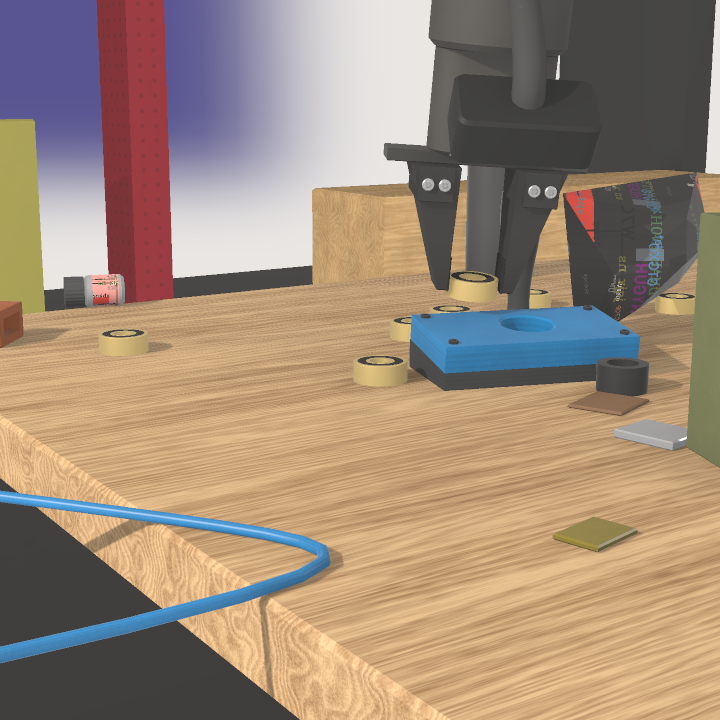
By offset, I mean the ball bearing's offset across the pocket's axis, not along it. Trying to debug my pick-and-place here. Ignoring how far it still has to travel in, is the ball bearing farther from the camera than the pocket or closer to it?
Farther
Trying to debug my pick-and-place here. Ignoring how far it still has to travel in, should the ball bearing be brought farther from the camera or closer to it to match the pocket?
Closer
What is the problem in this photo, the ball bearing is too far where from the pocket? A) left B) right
A
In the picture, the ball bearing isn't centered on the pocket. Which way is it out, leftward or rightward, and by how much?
Leftward, 28.8 mm
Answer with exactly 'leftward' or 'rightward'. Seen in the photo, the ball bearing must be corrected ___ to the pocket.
rightward
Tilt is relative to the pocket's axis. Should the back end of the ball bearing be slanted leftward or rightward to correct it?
It should be slanted leftward.
